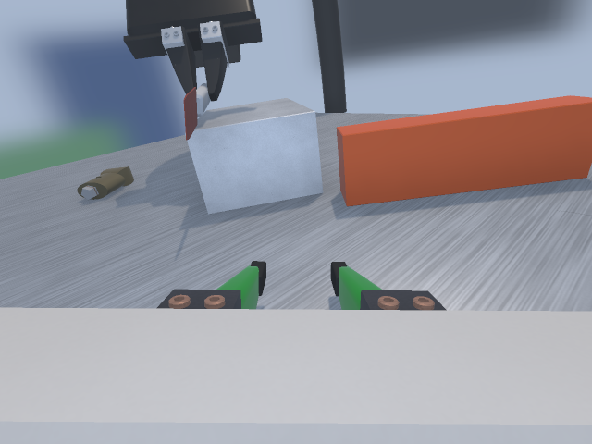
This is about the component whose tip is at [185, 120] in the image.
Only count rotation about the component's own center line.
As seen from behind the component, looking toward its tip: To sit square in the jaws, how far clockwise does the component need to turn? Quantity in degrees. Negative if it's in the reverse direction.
14
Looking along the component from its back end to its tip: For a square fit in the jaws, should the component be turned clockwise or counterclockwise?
clockwise
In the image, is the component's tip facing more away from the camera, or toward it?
toward
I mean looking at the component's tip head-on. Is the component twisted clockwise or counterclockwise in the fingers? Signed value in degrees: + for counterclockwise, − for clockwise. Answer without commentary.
-14
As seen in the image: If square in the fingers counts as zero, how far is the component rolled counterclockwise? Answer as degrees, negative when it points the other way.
-14
